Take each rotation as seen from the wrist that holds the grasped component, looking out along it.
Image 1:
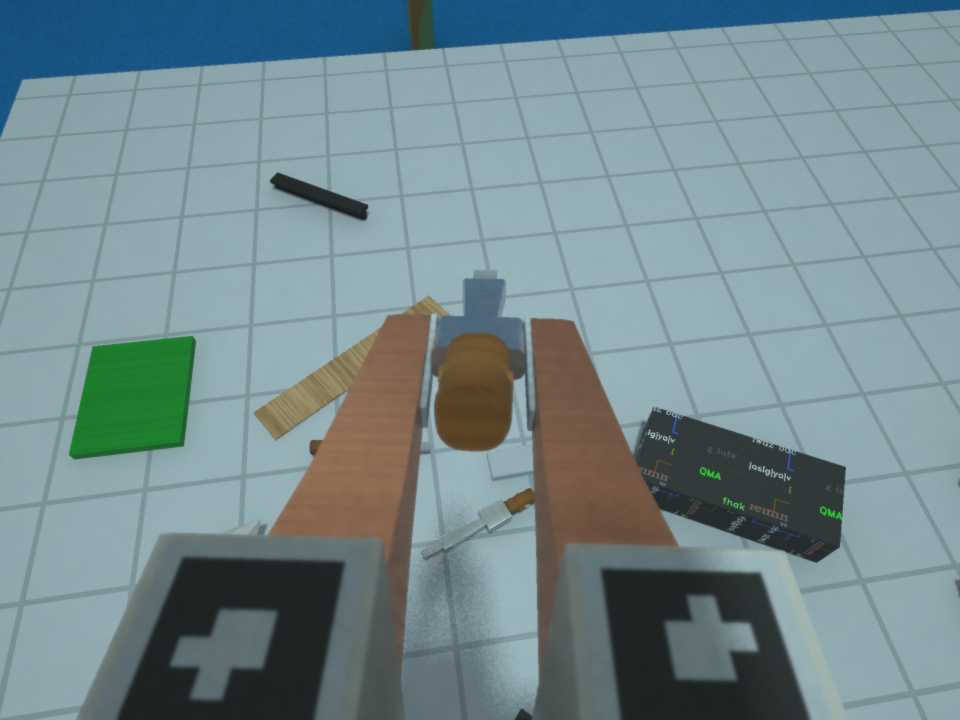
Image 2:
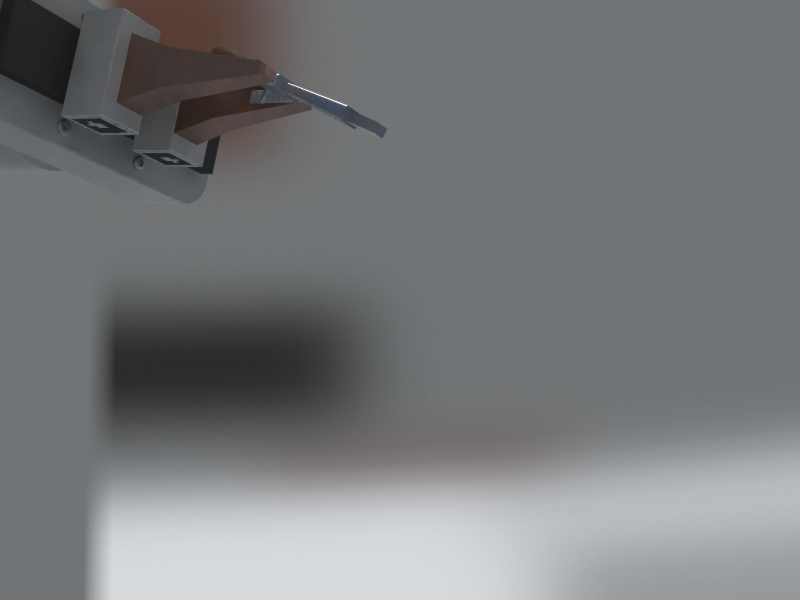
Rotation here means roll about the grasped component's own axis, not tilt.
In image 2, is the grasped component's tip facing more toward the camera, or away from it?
Toward
